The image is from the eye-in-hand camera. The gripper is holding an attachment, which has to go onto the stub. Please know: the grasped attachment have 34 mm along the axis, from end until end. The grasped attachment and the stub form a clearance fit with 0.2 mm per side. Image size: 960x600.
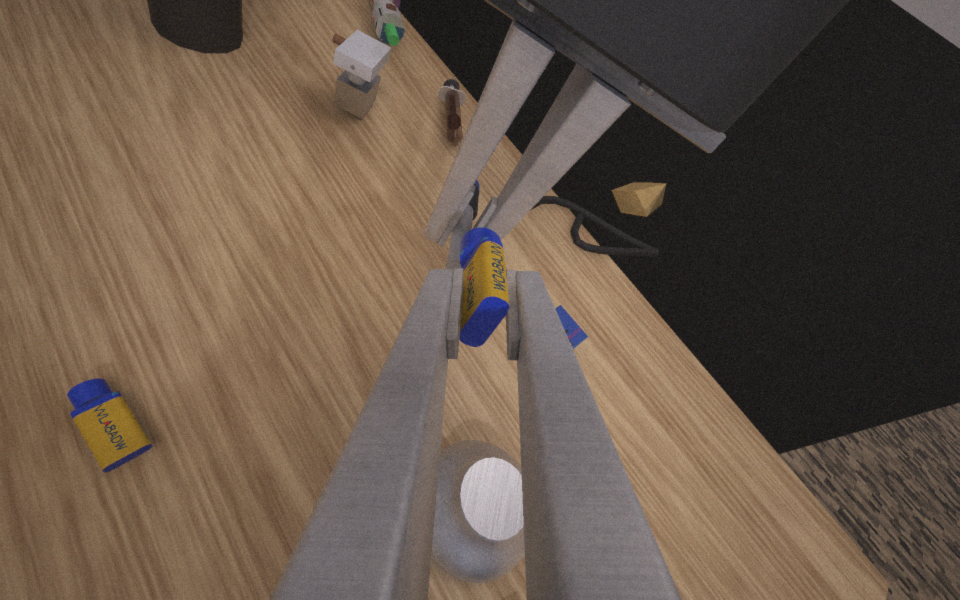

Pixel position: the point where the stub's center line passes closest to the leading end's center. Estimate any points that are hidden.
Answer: [456, 273]
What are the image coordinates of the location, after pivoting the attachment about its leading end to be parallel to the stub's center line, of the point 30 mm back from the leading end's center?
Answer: [478, 300]
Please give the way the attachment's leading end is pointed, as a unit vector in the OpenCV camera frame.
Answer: [-0.01, -0.61, 0.79]
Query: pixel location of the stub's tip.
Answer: [456, 269]
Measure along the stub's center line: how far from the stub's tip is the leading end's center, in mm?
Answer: 2.2 mm
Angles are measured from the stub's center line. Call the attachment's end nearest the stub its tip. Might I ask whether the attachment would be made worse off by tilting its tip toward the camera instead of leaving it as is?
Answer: Yes
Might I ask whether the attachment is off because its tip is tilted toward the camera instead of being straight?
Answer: Yes
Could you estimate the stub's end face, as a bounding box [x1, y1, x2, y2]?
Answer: [445, 259, 467, 279]
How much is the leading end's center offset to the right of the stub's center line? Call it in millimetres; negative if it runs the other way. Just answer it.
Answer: 6.5
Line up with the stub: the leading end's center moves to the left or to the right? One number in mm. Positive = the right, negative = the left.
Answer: -6.5
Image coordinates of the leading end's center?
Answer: [481, 245]
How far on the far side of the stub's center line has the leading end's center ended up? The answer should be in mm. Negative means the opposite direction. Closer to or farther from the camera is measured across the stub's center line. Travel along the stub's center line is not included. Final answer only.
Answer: -9.9
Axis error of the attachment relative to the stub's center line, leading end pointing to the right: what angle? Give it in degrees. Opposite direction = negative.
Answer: -2
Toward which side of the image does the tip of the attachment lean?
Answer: Left
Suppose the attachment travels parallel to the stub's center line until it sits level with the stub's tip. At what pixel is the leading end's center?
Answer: [481, 242]
